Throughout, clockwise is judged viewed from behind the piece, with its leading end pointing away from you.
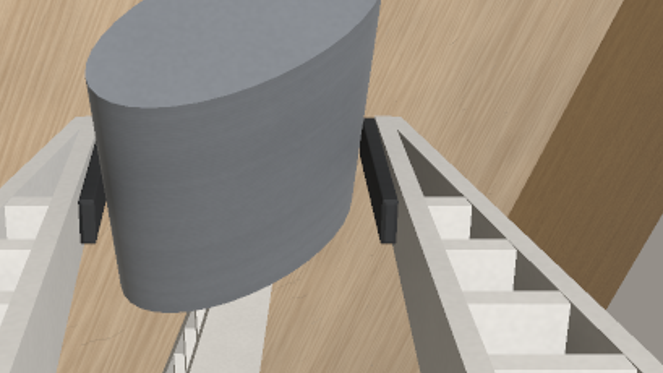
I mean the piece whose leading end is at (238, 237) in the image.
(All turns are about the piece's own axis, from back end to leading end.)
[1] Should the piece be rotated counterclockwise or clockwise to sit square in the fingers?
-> Clockwise
